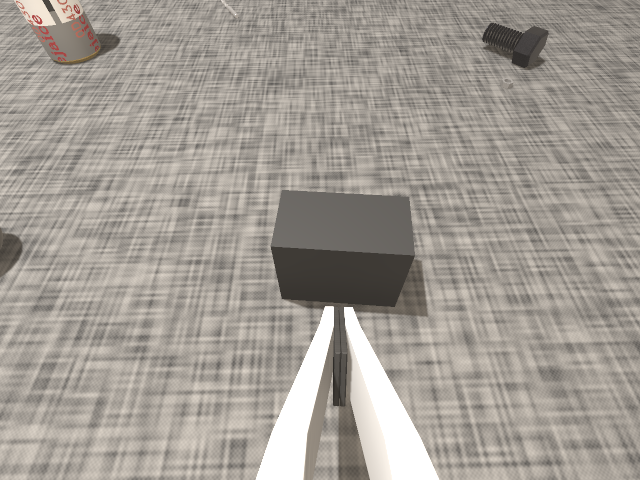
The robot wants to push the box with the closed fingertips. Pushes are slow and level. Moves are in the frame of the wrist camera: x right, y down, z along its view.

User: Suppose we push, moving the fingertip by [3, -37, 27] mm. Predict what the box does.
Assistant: It slides along with almost no turn.

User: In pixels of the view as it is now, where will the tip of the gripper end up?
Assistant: [341, 249]

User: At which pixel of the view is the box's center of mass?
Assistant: [341, 251]
